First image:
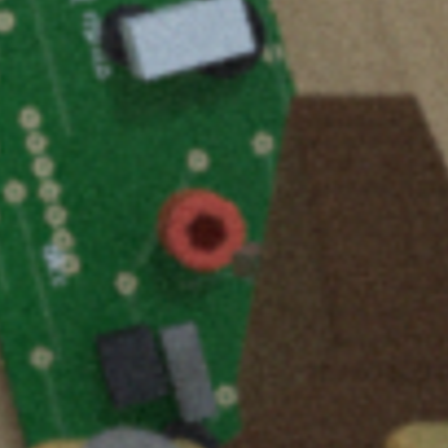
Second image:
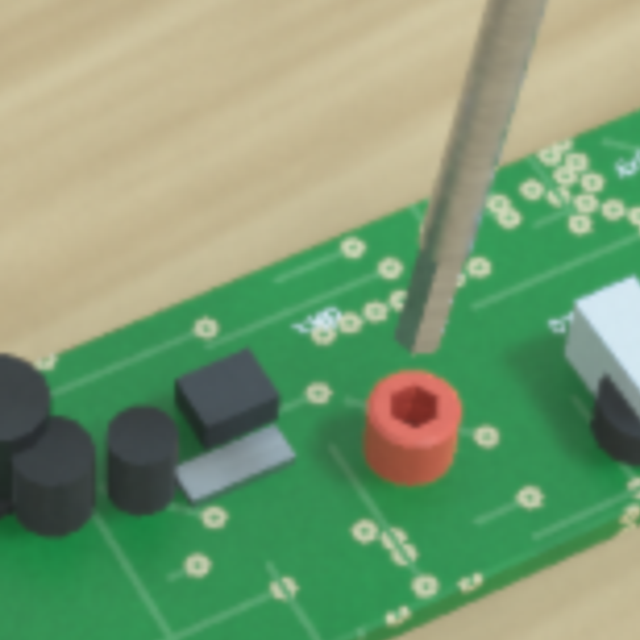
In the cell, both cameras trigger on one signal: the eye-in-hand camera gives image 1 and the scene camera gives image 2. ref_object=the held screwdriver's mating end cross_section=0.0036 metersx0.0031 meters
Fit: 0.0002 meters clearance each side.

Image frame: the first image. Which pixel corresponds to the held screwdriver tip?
(250, 263)
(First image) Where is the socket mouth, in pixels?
(206, 233)
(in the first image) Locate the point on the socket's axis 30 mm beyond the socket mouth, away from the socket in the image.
(291, 284)
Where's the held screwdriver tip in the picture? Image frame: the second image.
(417, 337)
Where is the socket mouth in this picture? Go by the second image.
(414, 406)
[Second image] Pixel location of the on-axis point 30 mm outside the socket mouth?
(455, 140)
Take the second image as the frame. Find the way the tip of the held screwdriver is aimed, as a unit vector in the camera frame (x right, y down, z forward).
[-0.10, 0.56, 0.82]
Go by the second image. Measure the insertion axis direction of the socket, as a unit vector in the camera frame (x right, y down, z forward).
[0.00, 0.52, 0.85]
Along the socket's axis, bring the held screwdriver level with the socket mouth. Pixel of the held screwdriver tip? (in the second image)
(404, 424)
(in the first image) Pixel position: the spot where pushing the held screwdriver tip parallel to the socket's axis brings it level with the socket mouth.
(222, 246)
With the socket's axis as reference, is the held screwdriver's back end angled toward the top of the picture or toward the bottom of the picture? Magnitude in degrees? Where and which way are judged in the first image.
Hard to tell from this view: probably between 15° up and 19° down. A closer look or another angle would help.
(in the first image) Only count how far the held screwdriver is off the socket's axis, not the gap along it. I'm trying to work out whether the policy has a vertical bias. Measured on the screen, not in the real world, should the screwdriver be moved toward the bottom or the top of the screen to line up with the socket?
Top
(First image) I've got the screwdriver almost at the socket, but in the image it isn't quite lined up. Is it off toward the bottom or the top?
bottom
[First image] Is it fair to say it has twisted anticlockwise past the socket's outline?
No
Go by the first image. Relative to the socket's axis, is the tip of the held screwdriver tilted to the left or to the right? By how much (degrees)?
Unclear from this view: probably between 15° left and 19° right. A closer look or another angle would help.
